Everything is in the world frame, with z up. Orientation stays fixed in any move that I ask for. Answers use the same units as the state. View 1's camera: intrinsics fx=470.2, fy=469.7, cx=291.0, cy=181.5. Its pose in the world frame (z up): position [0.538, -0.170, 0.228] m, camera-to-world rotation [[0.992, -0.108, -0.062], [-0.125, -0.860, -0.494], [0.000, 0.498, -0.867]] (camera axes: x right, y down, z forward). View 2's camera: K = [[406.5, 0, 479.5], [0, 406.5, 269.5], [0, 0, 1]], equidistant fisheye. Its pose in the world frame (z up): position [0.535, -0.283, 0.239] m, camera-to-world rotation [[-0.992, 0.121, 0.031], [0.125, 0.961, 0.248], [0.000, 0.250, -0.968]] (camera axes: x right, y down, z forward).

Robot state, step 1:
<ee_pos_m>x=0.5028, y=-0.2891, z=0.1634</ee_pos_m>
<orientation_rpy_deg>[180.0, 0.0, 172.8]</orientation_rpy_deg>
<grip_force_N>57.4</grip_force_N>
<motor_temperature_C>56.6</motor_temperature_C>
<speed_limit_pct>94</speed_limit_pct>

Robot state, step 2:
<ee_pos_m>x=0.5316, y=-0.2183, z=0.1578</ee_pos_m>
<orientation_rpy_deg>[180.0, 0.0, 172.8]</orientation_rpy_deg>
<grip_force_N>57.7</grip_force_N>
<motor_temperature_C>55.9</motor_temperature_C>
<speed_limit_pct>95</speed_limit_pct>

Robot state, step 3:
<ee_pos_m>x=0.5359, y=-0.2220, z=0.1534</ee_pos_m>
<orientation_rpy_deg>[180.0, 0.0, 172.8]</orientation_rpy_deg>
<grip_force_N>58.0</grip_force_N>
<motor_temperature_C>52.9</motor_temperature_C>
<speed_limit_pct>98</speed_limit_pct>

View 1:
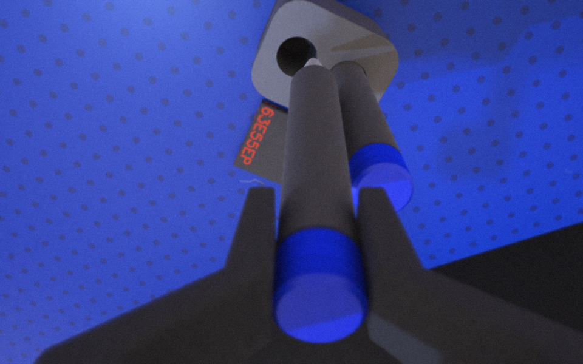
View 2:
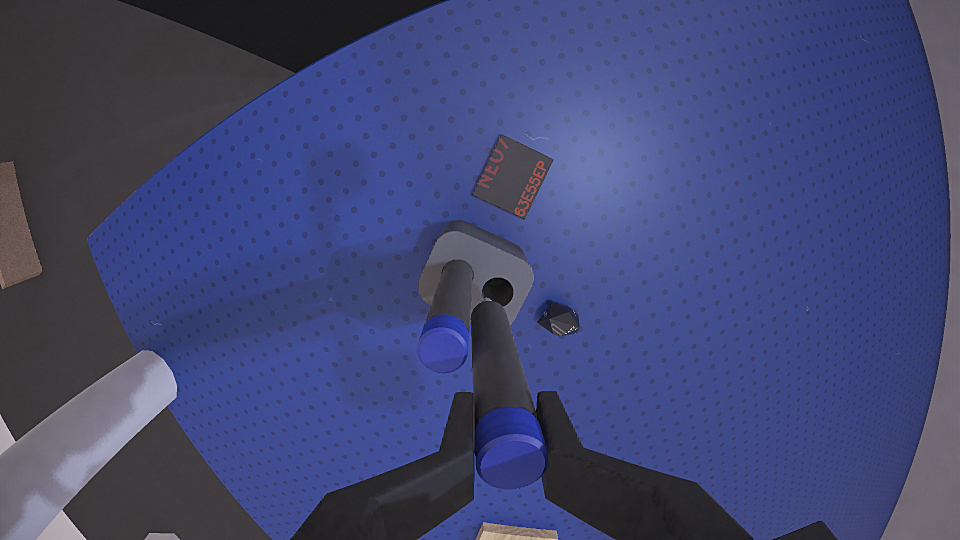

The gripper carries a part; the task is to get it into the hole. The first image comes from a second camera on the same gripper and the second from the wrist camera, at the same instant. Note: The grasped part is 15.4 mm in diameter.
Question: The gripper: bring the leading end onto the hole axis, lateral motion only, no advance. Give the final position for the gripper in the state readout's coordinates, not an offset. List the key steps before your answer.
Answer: Now at x=0.5359, y=-0.2220, z=0.1534
Move by x=-0.0064, y=-0.0004, z=0.0000
x: 0.5359 - 0.0064 = 0.5295
y: -0.2220 - 0.0004 = -0.2224
z: 0.1534 + 0.0000 = 0.1534
Answer: x=0.5295, y=-0.2224, z=0.1534

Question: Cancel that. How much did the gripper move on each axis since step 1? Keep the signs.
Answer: x=0.0331, y=0.0671, z=-0.0100

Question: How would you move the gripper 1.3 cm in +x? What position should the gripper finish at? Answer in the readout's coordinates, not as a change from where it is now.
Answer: x=0.5489, y=-0.2220, z=0.1534
